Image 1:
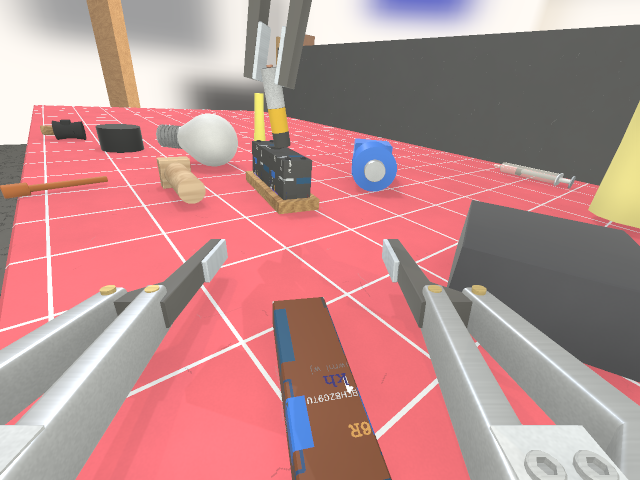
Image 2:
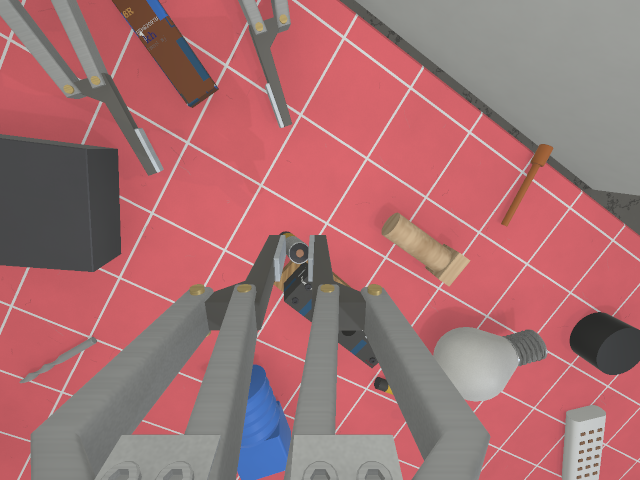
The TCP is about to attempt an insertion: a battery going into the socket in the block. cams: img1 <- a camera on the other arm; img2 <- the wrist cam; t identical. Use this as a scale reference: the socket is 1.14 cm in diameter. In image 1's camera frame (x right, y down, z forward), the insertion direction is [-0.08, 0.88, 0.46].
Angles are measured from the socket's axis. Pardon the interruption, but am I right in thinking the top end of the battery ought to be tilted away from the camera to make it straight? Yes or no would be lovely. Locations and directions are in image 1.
Yes
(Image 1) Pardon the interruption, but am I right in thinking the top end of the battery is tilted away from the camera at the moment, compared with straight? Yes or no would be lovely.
No
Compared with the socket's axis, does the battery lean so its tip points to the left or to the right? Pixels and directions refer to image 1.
Right
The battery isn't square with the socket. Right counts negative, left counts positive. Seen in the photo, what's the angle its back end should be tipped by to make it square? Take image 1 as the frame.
-10.3°
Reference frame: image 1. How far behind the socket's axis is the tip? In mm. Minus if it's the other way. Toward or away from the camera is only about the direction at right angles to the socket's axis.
-85
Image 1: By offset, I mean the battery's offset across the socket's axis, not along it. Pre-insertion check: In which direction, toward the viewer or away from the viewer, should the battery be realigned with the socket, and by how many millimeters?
Away from the viewer, 85 mm
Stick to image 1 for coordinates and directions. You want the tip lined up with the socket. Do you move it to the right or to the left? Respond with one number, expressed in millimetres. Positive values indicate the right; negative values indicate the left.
-5
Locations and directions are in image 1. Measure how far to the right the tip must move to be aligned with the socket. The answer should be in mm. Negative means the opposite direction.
-5
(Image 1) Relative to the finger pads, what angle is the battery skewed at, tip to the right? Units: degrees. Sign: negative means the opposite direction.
14.5
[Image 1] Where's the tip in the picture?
(282, 146)
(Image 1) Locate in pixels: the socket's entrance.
(275, 148)
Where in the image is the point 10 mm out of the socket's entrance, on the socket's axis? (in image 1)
(275, 136)
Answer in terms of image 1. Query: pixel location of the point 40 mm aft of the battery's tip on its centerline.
(271, 75)
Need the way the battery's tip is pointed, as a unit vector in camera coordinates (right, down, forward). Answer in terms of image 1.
[0.09, 0.85, 0.52]
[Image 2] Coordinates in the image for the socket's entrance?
(348, 329)
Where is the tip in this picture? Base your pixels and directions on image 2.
(285, 239)
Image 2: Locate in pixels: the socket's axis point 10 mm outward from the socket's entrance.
(351, 336)
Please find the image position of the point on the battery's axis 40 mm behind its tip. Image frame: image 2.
(298, 251)
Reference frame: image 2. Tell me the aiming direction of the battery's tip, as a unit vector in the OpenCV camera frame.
[-0.25, -0.14, 0.96]
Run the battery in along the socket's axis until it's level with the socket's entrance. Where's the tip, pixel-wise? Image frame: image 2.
(285, 232)
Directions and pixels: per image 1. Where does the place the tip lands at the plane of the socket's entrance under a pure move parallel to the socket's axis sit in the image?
(282, 172)
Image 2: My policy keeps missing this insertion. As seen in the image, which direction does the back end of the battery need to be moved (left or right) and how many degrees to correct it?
Left, 9.5 degrees
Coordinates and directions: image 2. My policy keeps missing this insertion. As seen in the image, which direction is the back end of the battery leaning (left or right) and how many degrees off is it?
Right, 9.5 degrees
